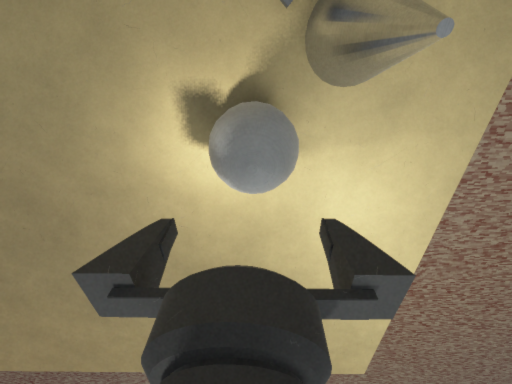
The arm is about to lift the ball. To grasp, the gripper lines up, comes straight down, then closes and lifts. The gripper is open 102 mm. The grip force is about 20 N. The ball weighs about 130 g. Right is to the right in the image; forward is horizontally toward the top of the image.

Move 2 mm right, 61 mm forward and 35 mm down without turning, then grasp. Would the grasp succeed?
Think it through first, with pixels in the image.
Open fingertips: (178, 125) and (324, 124)
Their height above the table: 57 mm
Way in: clear.
The fingers overlap it by 11 mm from their tips.
They meet a corner or a slope.
That's too steep for friction to hold.
Answer: No

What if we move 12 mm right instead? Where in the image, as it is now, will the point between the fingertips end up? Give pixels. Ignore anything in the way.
(264, 226)

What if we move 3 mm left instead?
(243, 225)

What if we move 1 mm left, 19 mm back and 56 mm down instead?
(250, 202)

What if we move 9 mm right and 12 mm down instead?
(260, 215)

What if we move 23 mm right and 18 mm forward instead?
(281, 205)

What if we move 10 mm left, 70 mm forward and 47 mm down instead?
(234, 108)

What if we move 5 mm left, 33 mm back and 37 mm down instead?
(244, 226)

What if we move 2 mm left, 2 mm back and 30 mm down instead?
(246, 203)
